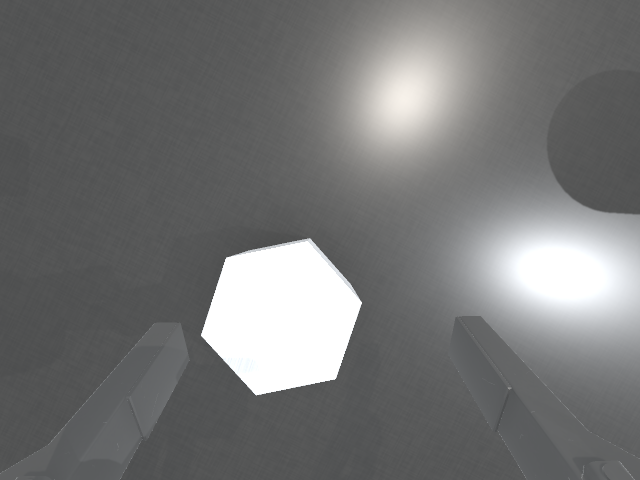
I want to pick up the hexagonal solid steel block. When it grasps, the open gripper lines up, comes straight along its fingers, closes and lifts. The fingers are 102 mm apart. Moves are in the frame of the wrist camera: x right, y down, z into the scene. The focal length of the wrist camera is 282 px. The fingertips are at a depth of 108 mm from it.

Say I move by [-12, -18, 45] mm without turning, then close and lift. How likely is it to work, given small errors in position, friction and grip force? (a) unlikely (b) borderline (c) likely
b

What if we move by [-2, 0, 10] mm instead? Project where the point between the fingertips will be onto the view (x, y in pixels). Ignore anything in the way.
[314, 330]

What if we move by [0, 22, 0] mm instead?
[319, 396]

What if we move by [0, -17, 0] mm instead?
[319, 294]

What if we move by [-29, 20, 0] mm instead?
[244, 391]

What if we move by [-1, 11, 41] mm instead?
[318, 331]

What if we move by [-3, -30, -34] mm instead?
[306, 270]

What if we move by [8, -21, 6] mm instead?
[338, 280]
